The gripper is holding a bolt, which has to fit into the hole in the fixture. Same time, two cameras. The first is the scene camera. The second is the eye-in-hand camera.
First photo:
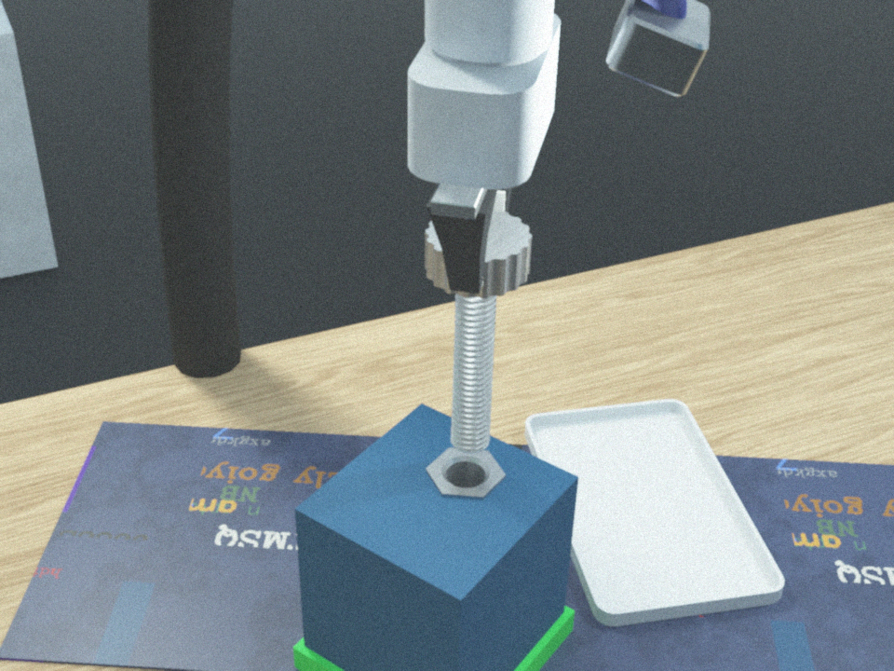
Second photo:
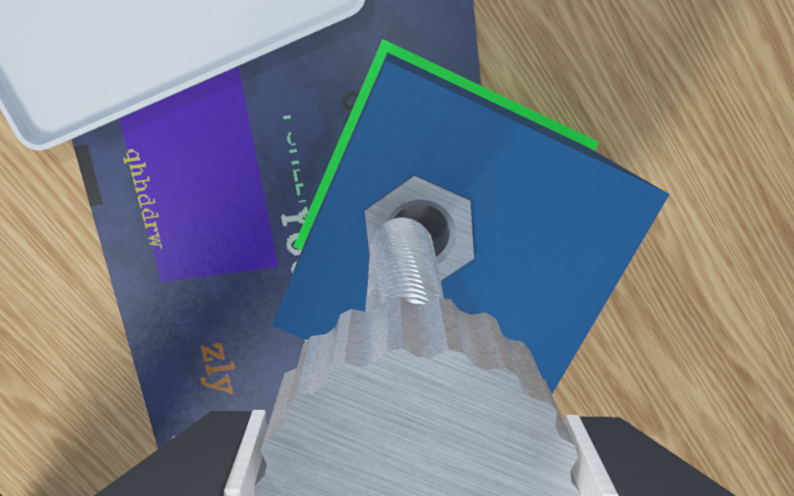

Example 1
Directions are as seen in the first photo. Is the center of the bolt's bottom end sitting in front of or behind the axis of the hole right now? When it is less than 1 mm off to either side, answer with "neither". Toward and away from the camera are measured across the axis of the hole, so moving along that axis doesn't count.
behind
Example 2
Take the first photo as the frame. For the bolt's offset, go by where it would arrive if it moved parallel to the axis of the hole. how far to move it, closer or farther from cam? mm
closer, 6.2 mm
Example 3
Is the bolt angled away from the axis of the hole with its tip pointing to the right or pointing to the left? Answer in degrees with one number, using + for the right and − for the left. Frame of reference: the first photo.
0
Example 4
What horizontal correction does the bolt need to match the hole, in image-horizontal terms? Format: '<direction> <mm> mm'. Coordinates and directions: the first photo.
left 1.7 mm
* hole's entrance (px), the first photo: (465, 471)
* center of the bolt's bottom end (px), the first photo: (470, 441)
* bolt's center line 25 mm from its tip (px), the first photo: (471, 403)
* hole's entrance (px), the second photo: (420, 234)
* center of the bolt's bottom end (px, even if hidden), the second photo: (401, 246)
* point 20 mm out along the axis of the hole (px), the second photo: (422, 253)
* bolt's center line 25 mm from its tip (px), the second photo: (403, 272)
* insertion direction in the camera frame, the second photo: [-0.01, -0.30, 0.95]
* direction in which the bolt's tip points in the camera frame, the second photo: [-0.01, -0.30, 0.95]
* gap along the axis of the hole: 14.7 mm
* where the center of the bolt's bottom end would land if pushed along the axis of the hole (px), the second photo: (401, 233)
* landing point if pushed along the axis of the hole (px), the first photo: (469, 463)
